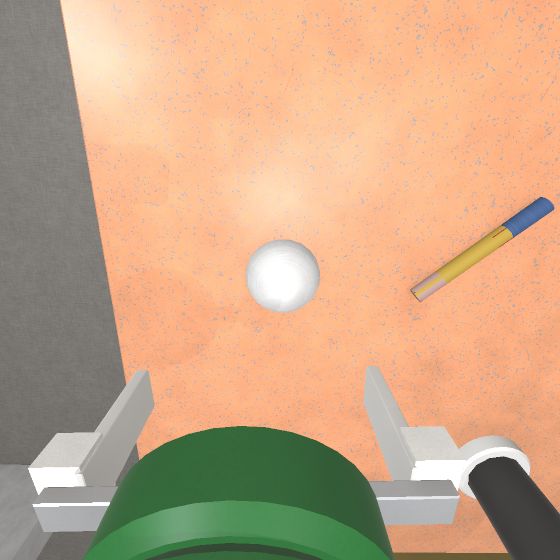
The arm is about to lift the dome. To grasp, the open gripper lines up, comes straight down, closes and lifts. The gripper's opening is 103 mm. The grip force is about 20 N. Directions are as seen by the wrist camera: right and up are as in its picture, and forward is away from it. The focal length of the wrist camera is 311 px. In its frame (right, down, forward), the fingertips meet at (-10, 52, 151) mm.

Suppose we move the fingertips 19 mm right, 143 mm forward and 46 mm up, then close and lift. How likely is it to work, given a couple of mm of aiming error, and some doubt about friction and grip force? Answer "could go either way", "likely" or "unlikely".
could go either way

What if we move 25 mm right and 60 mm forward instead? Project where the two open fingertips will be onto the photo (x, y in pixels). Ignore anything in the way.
(225, 357) and (377, 354)

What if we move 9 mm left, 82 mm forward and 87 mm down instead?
(185, 465) and (323, 463)

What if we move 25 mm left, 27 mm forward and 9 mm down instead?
(128, 388) and (308, 385)

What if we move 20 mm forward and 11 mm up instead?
(167, 356) and (354, 353)
